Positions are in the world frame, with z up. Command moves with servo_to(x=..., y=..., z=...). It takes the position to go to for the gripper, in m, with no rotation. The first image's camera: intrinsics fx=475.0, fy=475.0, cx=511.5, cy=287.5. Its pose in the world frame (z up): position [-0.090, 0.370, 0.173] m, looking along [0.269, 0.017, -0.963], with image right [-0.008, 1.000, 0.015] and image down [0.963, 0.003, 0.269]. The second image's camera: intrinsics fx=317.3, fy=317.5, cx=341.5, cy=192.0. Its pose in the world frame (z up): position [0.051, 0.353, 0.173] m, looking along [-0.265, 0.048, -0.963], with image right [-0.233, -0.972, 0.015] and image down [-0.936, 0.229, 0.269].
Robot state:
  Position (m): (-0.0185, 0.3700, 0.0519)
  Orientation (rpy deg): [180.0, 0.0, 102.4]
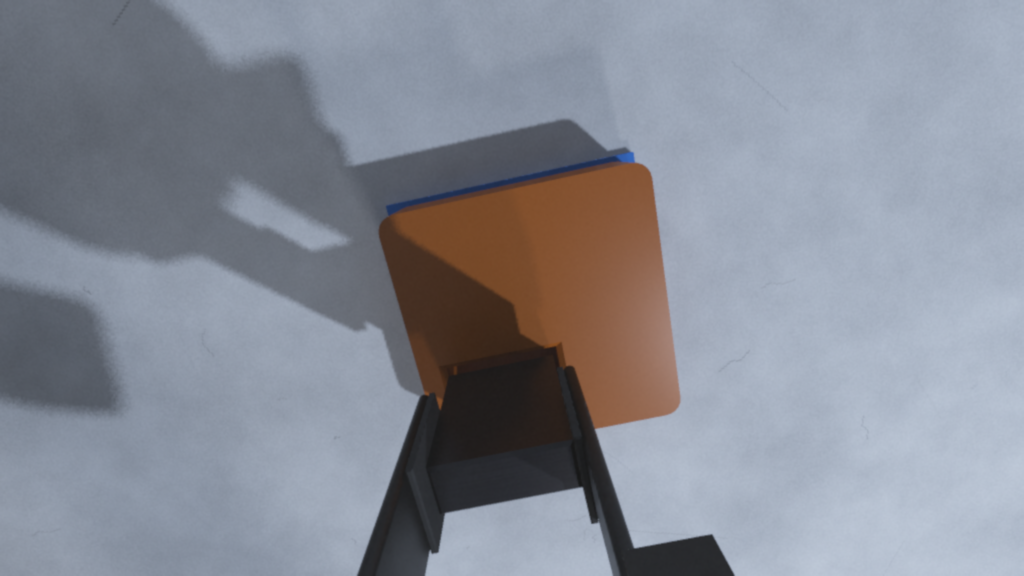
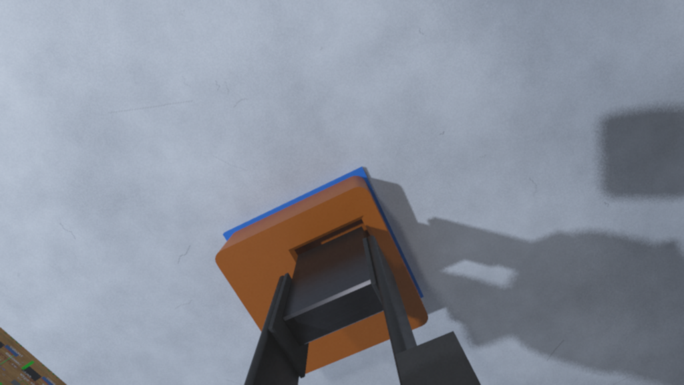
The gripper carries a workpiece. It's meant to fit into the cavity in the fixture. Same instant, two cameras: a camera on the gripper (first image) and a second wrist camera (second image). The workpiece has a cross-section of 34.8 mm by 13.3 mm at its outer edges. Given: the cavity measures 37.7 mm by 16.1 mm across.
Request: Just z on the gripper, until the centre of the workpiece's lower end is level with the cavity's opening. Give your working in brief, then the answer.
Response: Now at (-0.0185, 0.3700, 0.0519)
Move by (0.0000, 0.0000, -0.0014)
x: -0.0185 + 0.0000 = -0.0185
y: 0.3700 + 0.0000 = 0.3700
z: 0.0519 - 0.0014 = 0.0505
Final answer: servo_to(x=-0.0185, y=0.3700, z=0.0505)
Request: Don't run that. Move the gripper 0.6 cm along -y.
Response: servo_to(x=-0.0185, y=0.3640, z=0.0519)
